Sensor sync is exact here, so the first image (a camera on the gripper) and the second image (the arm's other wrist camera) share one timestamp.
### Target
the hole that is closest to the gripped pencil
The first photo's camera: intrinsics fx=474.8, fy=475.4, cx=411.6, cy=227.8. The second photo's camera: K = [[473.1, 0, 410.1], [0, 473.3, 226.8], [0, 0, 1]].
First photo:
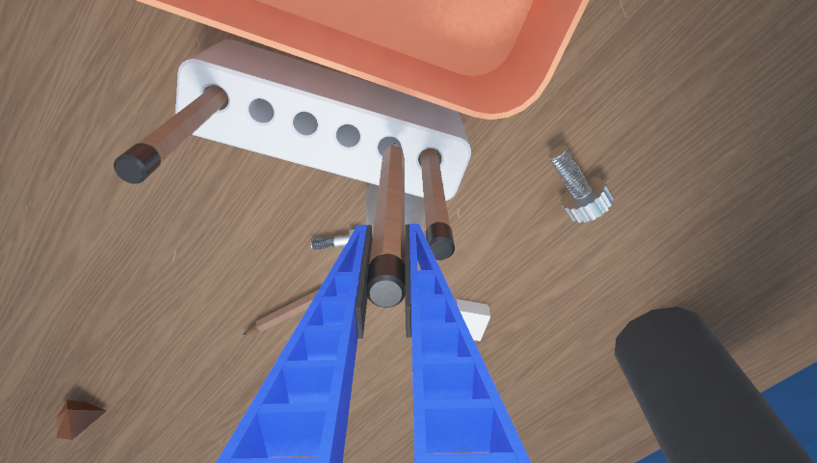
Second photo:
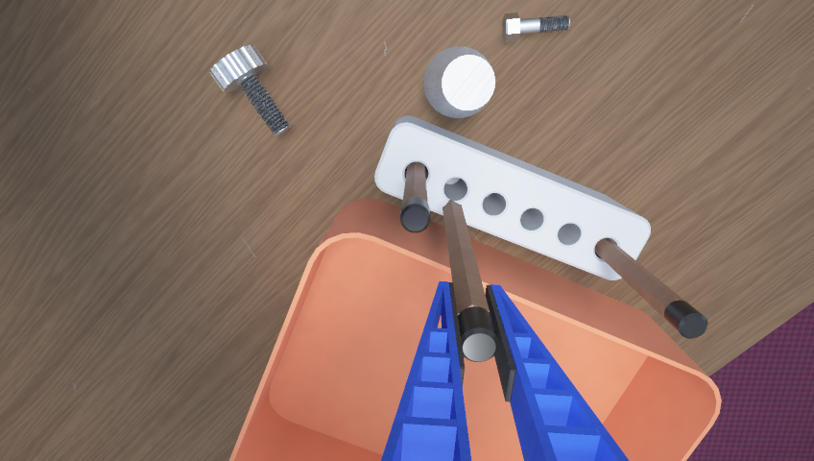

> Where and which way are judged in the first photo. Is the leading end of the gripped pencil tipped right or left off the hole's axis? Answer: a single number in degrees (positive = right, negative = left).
0.3

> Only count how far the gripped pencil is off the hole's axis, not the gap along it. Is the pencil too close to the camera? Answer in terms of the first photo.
Yes.

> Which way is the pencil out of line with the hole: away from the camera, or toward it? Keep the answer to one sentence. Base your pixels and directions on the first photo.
It is out of line toward the camera.

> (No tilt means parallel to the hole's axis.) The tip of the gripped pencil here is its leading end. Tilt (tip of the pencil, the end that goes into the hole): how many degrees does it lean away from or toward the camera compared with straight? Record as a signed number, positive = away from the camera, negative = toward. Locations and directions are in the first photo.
3.5°

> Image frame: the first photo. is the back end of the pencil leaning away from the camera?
no
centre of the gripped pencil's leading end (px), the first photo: (394,143)
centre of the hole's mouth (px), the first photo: (389,148)
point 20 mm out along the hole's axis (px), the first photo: (388,165)
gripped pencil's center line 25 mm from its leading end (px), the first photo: (393,161)
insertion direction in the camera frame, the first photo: [-0.02, -0.52, 0.85]
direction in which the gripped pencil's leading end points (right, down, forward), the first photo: [-0.02, -0.47, 0.88]
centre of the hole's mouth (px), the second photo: (455,189)
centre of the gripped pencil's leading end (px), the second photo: (450,200)
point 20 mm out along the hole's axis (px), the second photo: (459,199)
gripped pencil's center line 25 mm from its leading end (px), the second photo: (453,217)
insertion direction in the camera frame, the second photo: [0.02, -0.29, 0.96]
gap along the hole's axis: 5.2 mm
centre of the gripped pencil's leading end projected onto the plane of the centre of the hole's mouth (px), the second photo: (449,197)
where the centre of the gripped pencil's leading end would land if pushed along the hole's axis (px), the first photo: (394,139)

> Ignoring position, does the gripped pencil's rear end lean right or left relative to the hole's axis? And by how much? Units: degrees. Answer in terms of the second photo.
0.2 degrees left

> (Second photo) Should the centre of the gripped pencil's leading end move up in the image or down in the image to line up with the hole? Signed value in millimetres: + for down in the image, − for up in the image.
-4.3

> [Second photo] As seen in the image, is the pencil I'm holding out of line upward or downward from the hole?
downward
